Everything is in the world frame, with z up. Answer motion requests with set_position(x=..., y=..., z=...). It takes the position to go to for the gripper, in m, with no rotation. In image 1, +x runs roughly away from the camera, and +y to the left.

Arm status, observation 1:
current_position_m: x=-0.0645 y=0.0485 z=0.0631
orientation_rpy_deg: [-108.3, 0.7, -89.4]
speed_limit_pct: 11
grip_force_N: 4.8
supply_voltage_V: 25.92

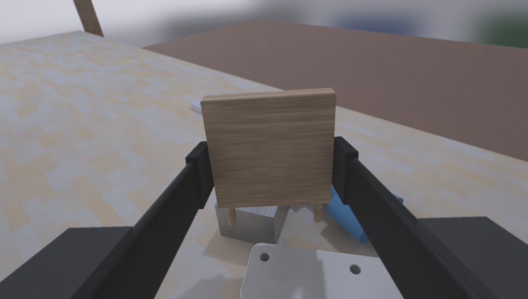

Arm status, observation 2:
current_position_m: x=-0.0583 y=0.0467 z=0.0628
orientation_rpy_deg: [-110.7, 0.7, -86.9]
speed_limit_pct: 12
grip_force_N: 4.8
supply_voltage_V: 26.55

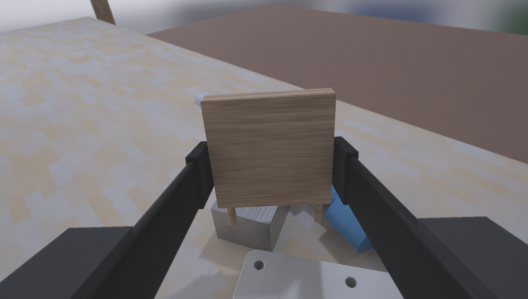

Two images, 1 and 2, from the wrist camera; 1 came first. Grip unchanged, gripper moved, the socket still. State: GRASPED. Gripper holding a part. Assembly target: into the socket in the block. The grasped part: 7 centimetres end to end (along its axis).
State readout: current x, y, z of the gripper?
x=-0.0583 y=0.0467 z=0.0628
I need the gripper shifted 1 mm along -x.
set_position(x=-0.0593, y=0.0467, z=0.0628)
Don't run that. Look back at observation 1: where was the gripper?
x=-0.0645 y=0.0485 z=0.0631
